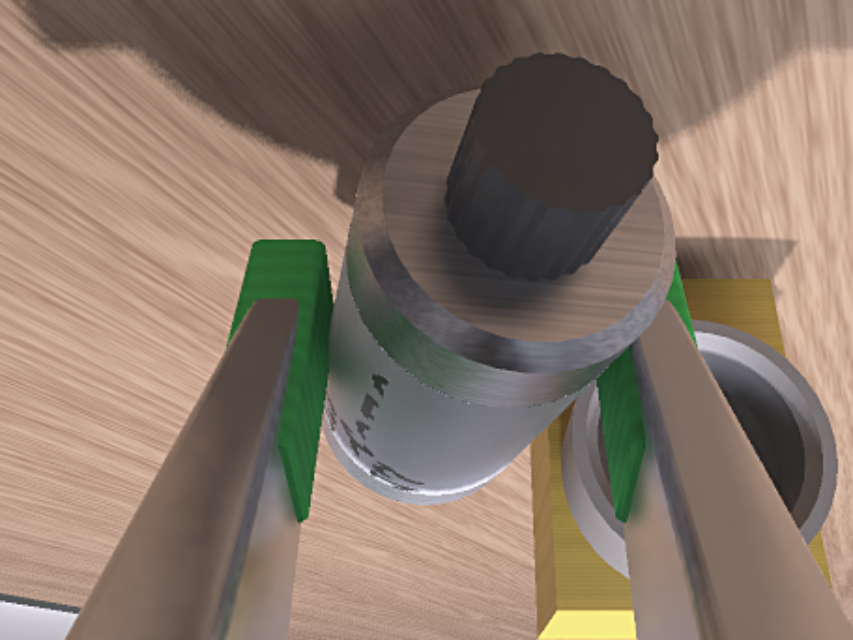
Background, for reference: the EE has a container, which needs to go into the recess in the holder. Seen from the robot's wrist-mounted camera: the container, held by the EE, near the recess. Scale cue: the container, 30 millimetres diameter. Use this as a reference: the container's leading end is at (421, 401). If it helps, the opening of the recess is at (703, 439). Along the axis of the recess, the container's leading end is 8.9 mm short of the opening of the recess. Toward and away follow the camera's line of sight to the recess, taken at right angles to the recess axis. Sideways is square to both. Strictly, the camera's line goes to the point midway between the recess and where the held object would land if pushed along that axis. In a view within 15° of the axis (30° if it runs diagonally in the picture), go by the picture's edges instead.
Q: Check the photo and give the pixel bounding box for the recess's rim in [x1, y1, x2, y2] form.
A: [599, 343, 809, 547]
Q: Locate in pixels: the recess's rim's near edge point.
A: (680, 541)
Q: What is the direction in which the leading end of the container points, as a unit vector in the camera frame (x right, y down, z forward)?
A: [-0.20, 0.48, 0.86]
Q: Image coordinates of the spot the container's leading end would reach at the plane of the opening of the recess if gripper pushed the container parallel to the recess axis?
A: (423, 421)
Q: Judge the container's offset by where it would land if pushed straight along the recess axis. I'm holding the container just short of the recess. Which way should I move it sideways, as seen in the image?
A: Right.
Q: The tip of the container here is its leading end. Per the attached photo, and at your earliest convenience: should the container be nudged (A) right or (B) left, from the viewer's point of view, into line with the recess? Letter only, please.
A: A
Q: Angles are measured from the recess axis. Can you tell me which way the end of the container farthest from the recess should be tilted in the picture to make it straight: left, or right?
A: Left
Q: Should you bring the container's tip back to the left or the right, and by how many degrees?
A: The right, 12°
